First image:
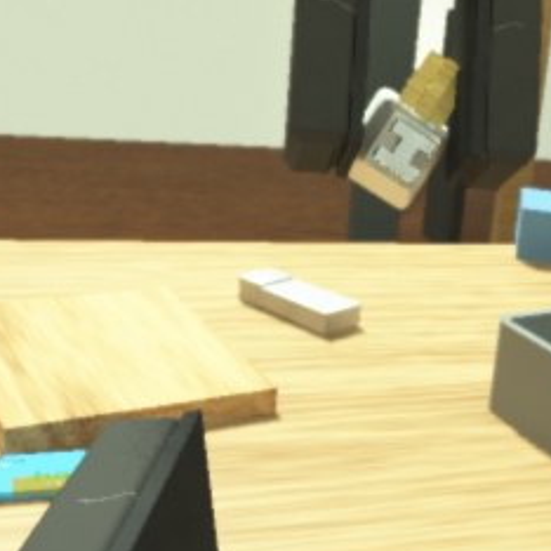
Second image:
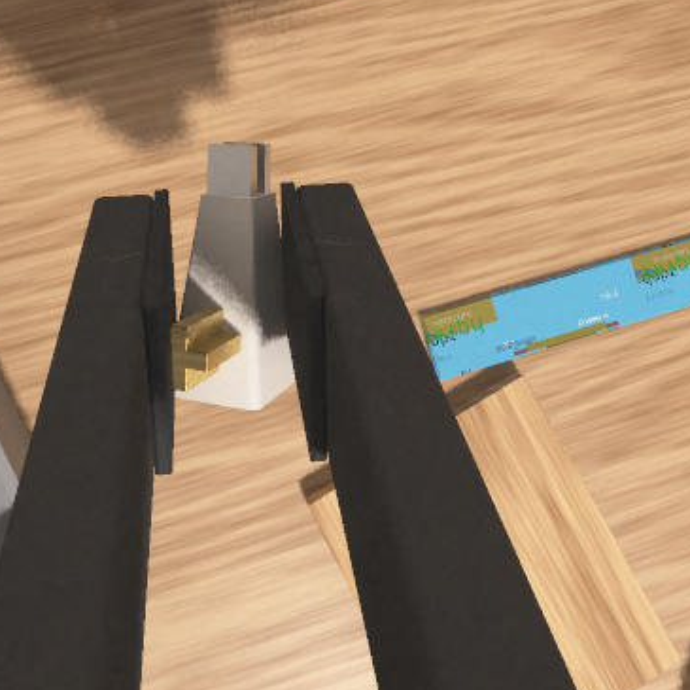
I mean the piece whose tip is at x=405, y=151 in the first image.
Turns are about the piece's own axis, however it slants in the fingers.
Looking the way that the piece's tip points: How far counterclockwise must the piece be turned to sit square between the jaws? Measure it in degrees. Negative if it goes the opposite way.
-27.6

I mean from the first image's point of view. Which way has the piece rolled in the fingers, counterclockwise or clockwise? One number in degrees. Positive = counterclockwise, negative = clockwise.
-27.6
